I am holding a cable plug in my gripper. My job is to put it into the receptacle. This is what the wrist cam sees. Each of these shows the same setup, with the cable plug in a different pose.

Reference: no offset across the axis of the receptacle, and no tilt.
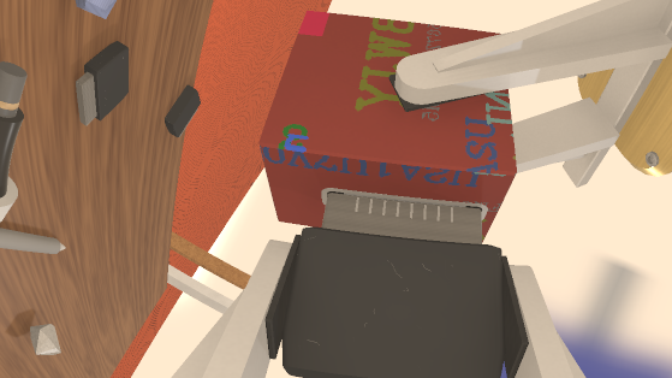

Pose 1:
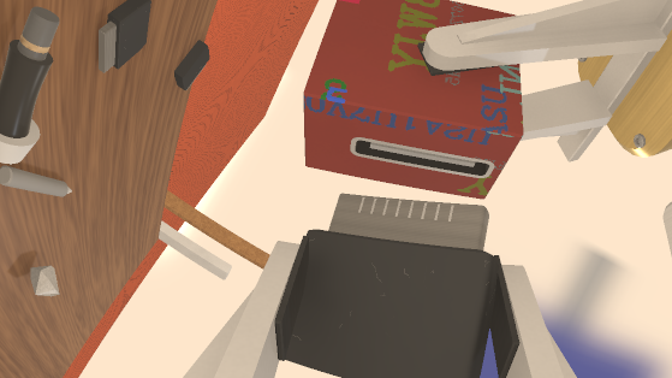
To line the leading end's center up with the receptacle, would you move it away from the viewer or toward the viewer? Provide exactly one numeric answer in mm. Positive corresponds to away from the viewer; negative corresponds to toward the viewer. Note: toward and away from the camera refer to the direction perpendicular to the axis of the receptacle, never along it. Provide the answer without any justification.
8.8
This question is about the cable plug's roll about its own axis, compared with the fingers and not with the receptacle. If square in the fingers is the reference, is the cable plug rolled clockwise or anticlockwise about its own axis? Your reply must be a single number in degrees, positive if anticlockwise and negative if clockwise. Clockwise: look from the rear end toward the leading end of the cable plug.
24
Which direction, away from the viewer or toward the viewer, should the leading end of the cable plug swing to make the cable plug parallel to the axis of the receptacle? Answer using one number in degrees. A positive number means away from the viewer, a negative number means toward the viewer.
7
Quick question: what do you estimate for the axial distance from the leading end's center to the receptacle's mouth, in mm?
17.5

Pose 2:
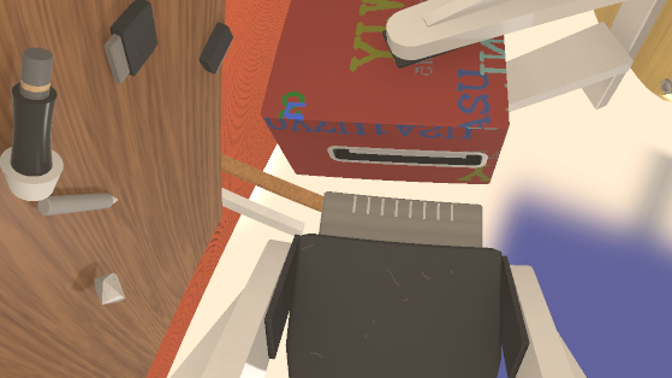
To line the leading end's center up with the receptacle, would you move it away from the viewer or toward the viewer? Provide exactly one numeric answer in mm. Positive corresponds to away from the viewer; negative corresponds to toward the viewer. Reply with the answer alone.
2.4
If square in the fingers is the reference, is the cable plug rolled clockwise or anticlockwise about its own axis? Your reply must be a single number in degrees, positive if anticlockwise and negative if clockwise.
0
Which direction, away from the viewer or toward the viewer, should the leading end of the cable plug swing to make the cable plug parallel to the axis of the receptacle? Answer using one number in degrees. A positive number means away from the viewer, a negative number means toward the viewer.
0
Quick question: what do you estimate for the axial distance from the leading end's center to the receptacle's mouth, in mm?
11.4

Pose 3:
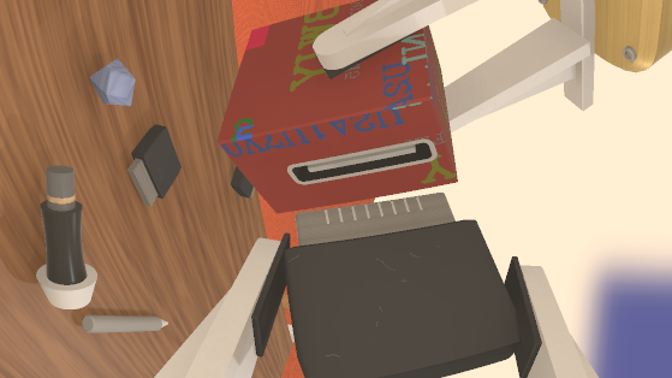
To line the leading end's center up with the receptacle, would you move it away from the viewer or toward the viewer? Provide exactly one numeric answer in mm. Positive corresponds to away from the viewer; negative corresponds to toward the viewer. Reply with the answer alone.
-0.2
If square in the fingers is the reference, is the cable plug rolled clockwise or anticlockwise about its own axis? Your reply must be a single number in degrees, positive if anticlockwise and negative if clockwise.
1
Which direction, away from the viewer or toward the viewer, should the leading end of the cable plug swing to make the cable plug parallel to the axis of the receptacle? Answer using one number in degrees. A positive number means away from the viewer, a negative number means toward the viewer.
-4
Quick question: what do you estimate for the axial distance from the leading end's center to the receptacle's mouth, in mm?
12.4
